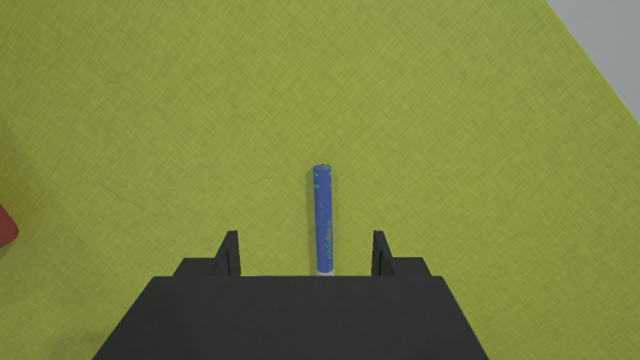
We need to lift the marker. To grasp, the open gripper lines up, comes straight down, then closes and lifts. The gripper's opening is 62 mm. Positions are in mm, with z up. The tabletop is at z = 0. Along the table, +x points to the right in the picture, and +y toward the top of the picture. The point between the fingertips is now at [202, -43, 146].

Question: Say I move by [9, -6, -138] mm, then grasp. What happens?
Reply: It's held firmly, and lifts cleanly.
